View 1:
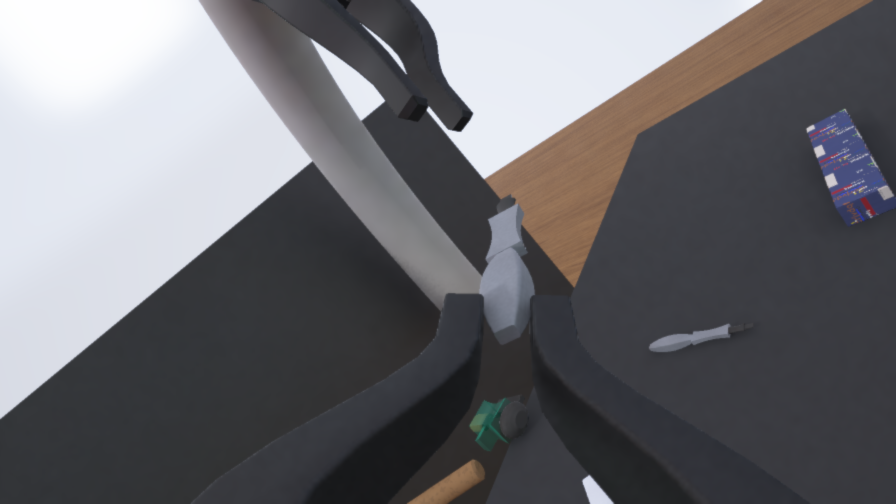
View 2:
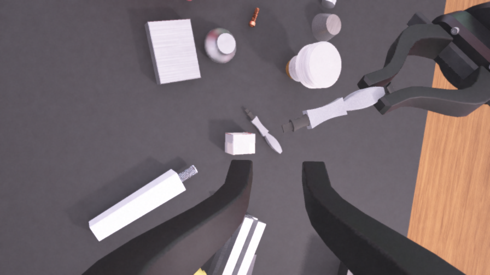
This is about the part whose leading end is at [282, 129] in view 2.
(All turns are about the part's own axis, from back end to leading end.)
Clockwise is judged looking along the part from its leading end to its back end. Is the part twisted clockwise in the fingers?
Yes
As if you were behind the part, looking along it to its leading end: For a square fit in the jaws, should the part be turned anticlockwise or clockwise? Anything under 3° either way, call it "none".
Clockwise
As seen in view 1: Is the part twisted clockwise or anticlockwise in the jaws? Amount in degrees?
Anticlockwise, 30°
